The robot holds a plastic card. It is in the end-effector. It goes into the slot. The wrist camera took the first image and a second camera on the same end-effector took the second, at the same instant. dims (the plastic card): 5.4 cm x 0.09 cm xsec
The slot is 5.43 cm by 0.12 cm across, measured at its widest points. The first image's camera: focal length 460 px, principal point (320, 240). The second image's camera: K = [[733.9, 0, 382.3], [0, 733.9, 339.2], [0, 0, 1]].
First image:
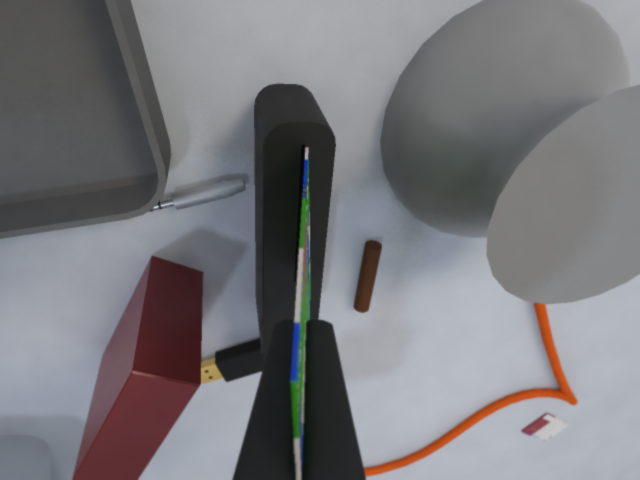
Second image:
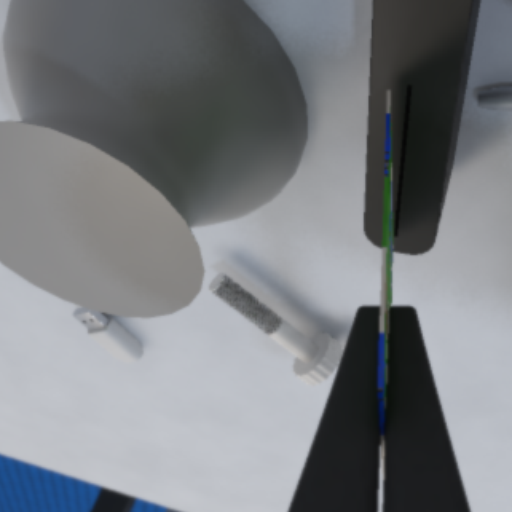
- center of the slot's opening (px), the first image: (299, 219)
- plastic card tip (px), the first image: (308, 222)
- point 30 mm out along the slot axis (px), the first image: (315, 276)
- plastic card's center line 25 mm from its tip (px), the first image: (306, 269)
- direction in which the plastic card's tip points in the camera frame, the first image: [0.00, -0.57, 0.82]
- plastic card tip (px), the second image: (390, 173)
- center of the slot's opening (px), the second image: (401, 169)
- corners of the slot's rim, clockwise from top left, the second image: (406, 88), (411, 89), (397, 234), (393, 233)
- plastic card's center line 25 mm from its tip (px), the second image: (388, 240)
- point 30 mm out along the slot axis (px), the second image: (378, 246)
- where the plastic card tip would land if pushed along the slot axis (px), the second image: (392, 167)
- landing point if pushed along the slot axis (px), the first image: (307, 218)

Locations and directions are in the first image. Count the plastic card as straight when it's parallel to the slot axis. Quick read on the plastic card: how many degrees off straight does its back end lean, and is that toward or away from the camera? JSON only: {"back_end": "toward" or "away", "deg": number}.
{"back_end": "toward", "deg": 3}

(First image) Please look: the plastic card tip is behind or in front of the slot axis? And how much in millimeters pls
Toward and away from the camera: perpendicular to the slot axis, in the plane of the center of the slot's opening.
behind, 0.6 mm

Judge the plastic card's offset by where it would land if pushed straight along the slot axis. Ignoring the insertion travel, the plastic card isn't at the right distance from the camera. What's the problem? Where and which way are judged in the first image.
It's too far from the camera.

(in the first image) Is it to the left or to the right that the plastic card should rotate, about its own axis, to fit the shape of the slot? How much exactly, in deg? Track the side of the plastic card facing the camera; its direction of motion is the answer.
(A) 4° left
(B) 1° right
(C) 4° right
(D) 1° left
C

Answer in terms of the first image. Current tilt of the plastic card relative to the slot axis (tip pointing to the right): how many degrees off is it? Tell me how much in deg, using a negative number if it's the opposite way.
10

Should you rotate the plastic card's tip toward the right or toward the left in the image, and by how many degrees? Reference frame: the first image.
Toward the left, 10°

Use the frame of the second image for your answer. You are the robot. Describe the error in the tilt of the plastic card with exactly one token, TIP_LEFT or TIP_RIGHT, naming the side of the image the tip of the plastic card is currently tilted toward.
TIP_LEFT
